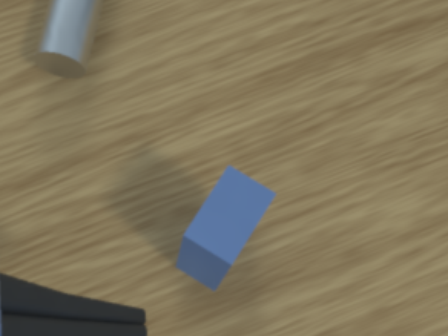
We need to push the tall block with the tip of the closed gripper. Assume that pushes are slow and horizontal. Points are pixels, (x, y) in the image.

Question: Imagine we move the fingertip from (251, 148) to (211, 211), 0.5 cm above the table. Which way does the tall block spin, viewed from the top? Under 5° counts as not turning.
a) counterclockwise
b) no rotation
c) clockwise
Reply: a
